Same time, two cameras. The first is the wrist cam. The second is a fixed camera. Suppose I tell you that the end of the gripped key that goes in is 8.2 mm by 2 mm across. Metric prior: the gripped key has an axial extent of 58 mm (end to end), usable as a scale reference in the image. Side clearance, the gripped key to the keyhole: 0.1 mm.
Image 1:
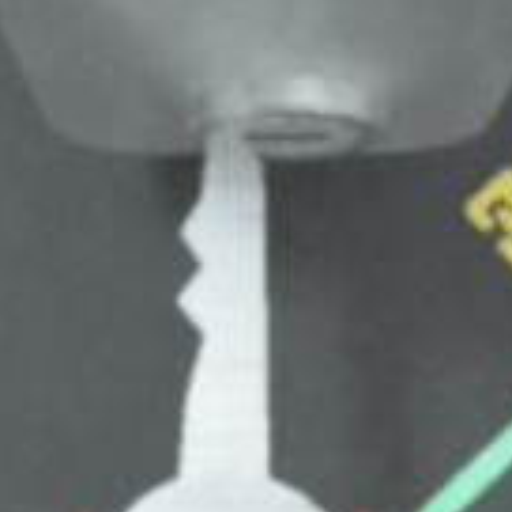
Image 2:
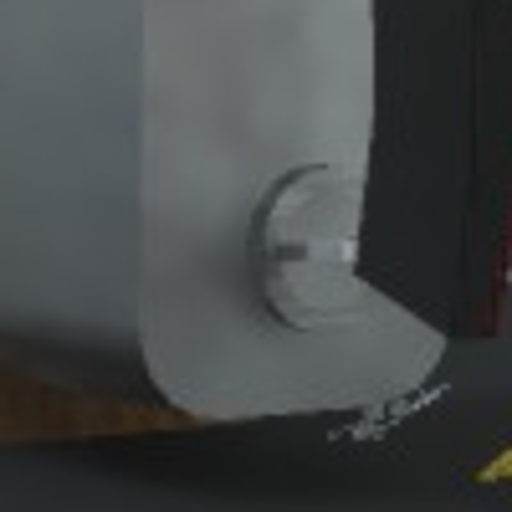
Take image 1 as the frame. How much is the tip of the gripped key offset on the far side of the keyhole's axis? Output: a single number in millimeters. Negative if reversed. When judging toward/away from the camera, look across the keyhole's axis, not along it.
-0.3

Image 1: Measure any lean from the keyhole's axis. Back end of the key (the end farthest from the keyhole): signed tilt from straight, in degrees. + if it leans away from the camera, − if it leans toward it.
-6°

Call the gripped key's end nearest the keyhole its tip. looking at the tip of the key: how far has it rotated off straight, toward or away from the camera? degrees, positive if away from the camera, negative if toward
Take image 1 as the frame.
+6°

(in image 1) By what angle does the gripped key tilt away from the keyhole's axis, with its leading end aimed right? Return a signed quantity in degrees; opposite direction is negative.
-1

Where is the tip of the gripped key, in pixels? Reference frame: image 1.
(219, 139)

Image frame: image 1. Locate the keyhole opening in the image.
(286, 137)

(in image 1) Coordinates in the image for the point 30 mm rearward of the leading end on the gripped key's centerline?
(222, 442)

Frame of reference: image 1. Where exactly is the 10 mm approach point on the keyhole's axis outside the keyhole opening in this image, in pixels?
(287, 236)

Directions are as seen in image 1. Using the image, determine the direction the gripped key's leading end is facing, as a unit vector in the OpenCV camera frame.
[-0.01, -0.97, 0.25]

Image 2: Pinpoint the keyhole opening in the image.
(329, 250)

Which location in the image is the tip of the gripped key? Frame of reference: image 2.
(285, 250)

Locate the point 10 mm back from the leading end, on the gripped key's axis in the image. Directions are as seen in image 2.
(337, 250)

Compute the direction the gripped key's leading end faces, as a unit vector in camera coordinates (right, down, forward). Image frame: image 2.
[-0.58, 0.04, 0.82]

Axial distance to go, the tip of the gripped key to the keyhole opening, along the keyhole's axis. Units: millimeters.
0.3 mm

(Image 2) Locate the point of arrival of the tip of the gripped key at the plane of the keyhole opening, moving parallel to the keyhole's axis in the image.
(283, 250)

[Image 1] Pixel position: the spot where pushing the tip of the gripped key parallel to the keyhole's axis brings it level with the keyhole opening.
(219, 136)
